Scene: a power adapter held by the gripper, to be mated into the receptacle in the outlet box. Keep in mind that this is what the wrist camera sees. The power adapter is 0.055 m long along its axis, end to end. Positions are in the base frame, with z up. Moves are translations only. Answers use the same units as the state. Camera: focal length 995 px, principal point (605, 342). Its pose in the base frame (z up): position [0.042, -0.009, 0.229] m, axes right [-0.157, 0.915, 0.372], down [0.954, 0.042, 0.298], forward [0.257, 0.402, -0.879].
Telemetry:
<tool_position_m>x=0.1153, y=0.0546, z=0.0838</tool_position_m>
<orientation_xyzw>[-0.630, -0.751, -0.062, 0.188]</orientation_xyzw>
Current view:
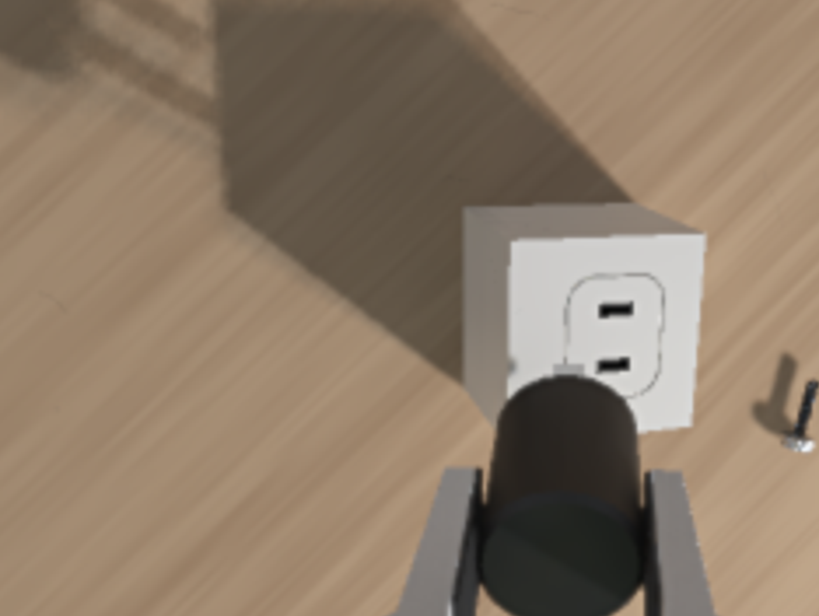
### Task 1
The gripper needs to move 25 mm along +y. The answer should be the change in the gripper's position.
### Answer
x=0.0000, y=0.0250, z=0.0000
